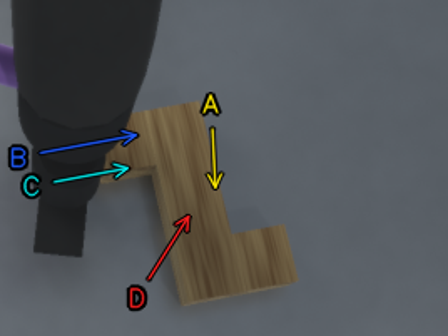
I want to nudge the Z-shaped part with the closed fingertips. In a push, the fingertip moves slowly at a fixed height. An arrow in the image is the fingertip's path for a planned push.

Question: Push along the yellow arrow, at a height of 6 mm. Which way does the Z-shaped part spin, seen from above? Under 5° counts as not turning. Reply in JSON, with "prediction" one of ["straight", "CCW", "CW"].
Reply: {"prediction": "straight"}
